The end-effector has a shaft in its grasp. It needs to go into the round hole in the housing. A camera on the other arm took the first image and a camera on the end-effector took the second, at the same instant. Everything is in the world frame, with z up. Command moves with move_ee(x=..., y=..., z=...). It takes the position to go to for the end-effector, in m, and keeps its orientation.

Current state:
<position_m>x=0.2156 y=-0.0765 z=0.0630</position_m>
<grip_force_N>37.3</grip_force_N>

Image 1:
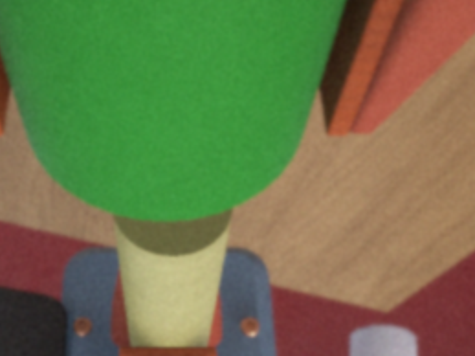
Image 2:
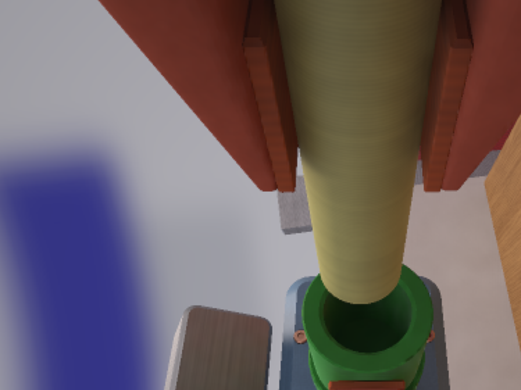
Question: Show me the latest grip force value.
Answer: 37.3 N

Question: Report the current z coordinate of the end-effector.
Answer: 0.0630

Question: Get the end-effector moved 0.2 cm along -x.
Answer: move_ee(x=0.2136, y=-0.0765, z=0.0630)
